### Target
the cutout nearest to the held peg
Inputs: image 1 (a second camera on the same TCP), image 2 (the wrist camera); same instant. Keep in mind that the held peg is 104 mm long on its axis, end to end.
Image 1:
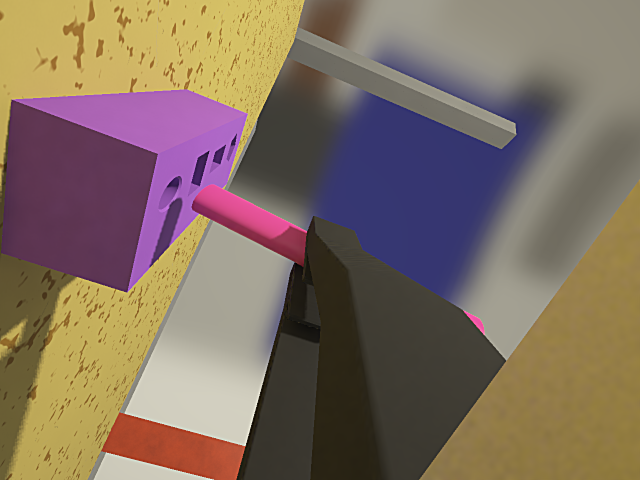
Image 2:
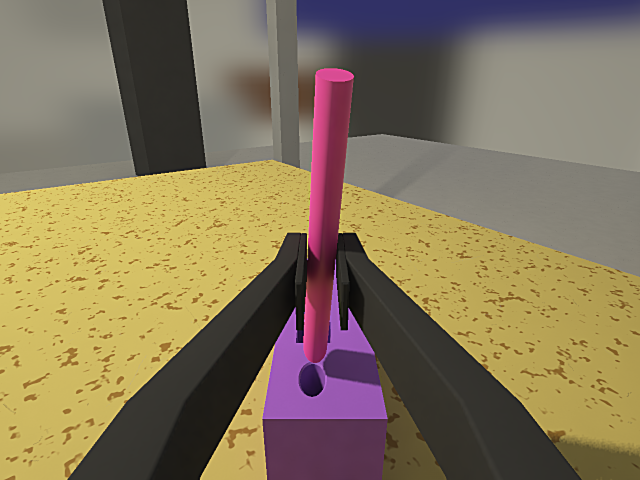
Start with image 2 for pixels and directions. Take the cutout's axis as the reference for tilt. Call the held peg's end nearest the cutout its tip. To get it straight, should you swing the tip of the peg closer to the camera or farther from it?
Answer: closer
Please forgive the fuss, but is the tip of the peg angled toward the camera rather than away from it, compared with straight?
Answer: No
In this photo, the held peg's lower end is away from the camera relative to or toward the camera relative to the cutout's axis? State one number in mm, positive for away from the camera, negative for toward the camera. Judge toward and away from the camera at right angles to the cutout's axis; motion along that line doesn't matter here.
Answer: +9
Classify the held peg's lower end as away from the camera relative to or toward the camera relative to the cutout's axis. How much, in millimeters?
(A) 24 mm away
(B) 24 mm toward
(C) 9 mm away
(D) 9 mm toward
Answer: C
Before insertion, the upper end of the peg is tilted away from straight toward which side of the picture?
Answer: Right
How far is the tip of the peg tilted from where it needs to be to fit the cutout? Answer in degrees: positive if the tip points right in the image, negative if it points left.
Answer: -3°
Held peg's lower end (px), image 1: x=204, y=197
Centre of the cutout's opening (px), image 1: x=171, y=193
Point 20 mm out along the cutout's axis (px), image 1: x=231, y=215
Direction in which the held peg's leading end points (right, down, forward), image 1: [-0.89, -0.45, 0.02]
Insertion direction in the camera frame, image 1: [-0.93, -0.34, -0.14]
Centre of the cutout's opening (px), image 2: x=312, y=378
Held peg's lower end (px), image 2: x=315, y=345
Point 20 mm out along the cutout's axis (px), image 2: x=312, y=337
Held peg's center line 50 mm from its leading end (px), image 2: x=322, y=246
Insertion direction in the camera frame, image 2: [0.00, 0.92, 0.39]
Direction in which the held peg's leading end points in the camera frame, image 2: [-0.06, 0.83, 0.56]
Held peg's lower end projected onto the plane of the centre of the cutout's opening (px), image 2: x=315, y=361
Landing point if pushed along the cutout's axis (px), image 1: x=180, y=188
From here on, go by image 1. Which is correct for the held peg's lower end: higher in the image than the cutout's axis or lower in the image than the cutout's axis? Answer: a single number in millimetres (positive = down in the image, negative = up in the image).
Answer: -3
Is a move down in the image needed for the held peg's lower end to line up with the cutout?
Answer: Yes
